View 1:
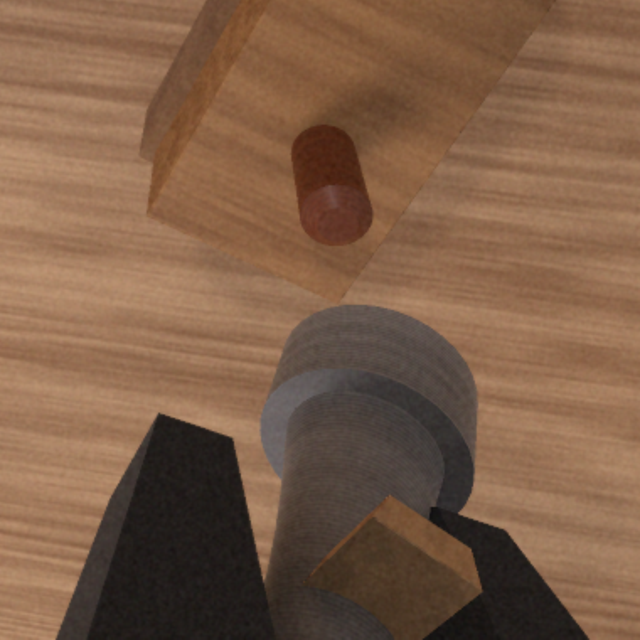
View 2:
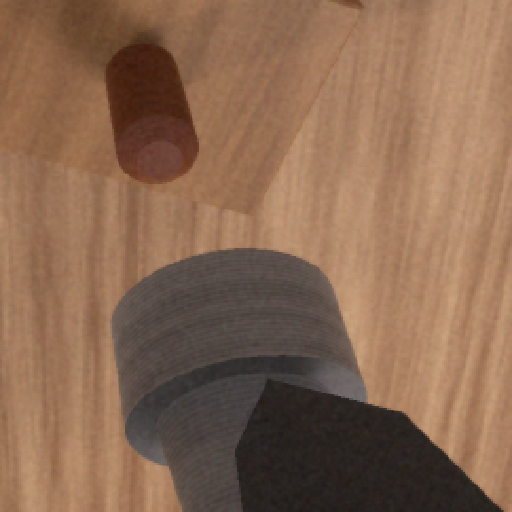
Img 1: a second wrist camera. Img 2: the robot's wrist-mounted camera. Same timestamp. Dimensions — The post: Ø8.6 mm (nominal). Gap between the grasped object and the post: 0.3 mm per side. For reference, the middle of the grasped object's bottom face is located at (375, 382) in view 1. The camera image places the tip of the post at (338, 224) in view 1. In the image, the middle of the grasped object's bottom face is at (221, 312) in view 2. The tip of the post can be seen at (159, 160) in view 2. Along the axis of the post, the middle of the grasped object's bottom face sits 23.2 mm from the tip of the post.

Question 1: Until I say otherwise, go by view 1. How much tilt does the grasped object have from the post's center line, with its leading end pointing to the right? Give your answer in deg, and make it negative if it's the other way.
16

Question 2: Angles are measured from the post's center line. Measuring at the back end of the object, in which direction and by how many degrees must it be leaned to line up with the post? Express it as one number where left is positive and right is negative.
-16°

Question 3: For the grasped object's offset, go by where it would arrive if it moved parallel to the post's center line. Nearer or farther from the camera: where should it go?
nearer
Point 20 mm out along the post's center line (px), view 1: (362, 340)
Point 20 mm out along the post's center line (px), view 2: (188, 297)
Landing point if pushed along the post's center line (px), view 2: (180, 149)
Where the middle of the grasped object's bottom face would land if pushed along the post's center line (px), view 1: (345, 241)

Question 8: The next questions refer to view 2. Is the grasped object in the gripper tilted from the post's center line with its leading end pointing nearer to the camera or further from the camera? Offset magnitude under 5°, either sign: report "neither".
Nearer

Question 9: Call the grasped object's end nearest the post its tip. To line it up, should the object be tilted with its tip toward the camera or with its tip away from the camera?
Tilt it 16° with its tip away from the camera.
